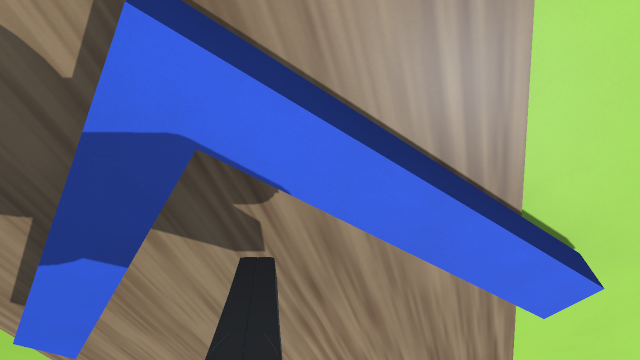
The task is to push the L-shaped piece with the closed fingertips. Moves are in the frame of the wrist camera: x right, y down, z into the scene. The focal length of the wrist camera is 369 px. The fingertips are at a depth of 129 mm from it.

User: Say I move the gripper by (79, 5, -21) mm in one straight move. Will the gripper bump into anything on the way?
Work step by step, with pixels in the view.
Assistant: Path of the gripper's tip: (259, 267) to (519, 300)
Height above the table: 10 mm to 30 mm
Nothing is in the way.
Answer: No
